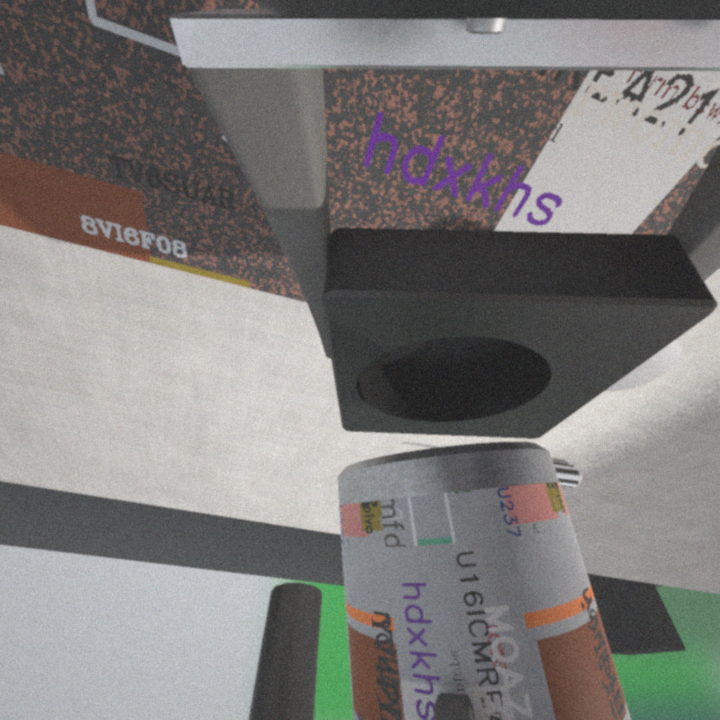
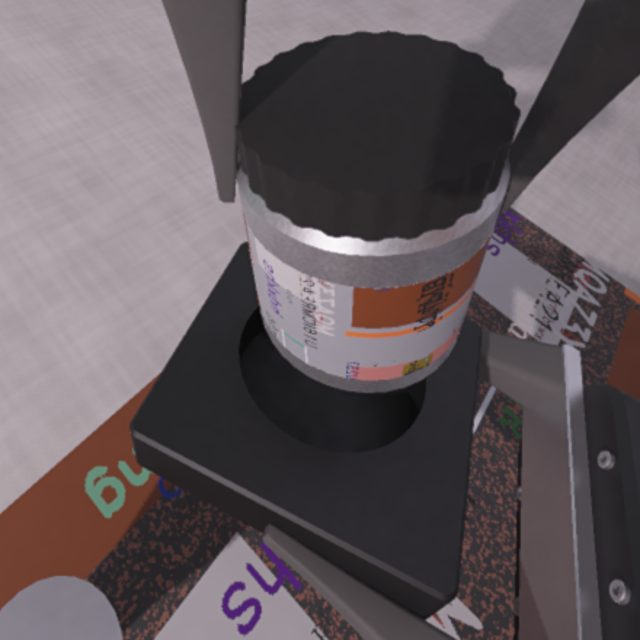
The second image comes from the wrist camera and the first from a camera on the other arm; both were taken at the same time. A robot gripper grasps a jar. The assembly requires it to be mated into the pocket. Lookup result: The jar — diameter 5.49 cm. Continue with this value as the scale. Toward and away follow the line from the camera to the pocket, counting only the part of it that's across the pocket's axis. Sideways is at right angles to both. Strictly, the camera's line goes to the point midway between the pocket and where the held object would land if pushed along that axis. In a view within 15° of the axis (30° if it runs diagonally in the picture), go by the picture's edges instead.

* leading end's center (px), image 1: (437, 460)
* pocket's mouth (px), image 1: (448, 388)
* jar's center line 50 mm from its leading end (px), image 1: (479, 697)
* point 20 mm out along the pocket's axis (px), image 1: (454, 453)
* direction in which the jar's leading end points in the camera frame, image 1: [-0.10, -0.92, 0.39]
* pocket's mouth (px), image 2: (330, 357)
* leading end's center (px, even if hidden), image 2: (355, 302)
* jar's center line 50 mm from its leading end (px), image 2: (362, 176)
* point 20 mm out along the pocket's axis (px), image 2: (341, 318)
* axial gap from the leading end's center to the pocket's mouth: 22.7 mm
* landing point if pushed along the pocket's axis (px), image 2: (341, 346)
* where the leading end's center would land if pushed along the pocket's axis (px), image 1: (432, 385)
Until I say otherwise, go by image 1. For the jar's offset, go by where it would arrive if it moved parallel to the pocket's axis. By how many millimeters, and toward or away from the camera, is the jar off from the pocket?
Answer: 3.3 mm toward the camera.
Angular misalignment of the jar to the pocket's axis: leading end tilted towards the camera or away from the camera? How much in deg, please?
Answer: towards, 9 degrees
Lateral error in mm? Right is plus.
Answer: -4.8 mm
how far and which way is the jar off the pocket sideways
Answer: 4.8 mm left
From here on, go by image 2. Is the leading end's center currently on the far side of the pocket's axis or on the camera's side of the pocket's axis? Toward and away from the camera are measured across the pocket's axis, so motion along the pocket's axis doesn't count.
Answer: far side
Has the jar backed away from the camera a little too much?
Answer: Yes
